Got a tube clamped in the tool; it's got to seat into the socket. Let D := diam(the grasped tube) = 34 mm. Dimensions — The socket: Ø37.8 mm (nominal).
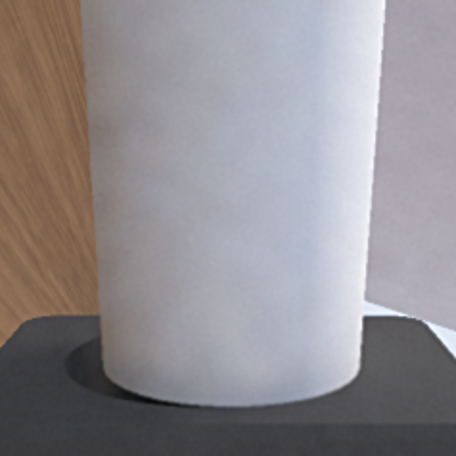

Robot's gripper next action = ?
Shift the tube 4 mm left and 2 mm away from the camera. Then guide it straight in.
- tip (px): [231, 361]
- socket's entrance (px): [204, 357]
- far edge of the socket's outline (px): [206, 321]
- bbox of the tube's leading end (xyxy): [103, 327, 358, 405]
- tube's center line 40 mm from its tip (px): [232, 24]
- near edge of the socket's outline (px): [202, 407]
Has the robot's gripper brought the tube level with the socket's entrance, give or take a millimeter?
yes
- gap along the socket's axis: 0 mm
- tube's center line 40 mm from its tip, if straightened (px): [232, 24]
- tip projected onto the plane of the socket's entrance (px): [231, 362]
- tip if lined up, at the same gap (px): [204, 356]
